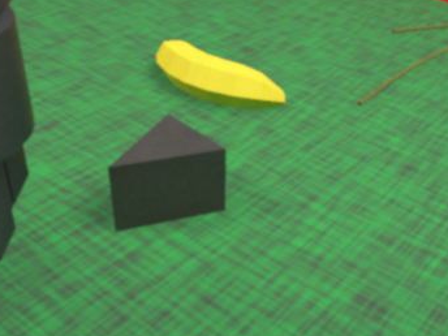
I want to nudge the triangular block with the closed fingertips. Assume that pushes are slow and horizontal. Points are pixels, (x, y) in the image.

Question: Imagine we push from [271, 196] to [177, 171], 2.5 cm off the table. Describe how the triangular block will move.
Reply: It slides, and turns counterclockwise by about 30° (seen from above).
